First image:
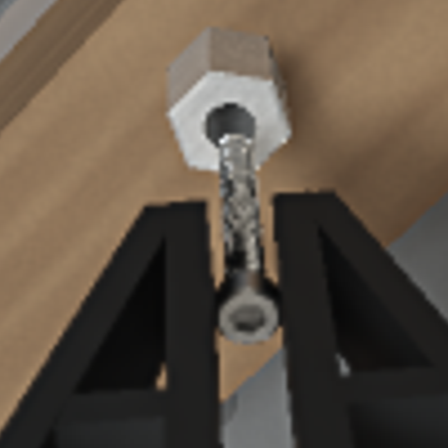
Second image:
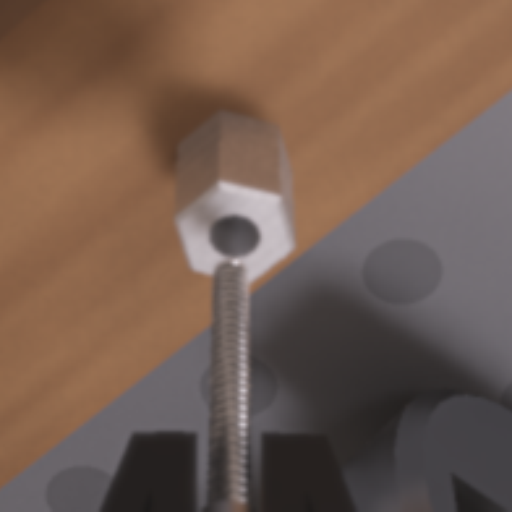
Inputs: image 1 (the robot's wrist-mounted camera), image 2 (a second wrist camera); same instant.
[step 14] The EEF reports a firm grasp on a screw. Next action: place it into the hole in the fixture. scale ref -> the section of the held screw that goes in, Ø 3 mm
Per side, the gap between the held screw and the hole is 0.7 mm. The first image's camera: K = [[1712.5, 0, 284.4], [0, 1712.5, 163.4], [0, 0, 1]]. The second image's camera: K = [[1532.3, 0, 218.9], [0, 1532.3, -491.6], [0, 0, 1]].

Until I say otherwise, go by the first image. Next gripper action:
It's lined up and straight, so guide it straight in.
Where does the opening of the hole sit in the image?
(230, 127)
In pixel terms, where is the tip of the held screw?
(235, 149)
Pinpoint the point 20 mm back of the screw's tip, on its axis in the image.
(245, 280)
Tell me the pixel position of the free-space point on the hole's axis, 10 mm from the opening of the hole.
(234, 184)
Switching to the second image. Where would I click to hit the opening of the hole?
(234, 236)
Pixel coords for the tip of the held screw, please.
(230, 272)
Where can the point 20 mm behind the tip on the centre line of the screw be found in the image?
(228, 493)
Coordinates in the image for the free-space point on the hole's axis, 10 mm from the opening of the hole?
(234, 331)
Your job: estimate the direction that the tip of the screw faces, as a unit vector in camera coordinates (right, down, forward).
[0.01, -0.28, 0.96]
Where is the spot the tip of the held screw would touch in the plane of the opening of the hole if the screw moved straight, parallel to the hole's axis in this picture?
(230, 236)
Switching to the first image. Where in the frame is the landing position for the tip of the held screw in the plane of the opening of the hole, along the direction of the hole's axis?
(234, 126)
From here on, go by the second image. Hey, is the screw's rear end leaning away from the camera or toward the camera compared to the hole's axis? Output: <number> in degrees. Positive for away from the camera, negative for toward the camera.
-0.1
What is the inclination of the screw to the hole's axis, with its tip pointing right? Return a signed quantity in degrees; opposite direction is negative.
0.0
